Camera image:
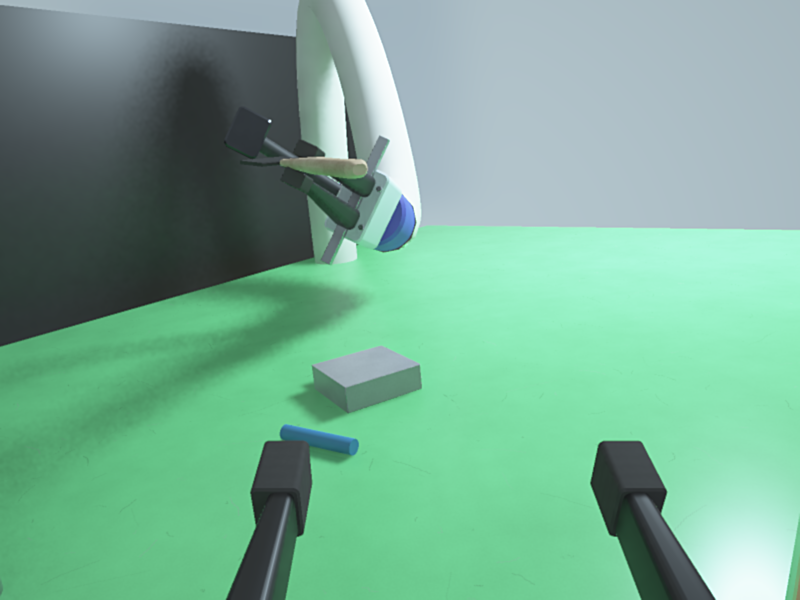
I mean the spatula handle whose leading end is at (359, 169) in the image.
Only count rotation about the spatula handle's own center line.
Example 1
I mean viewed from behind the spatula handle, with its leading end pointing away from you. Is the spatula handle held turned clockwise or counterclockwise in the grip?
Clockwise
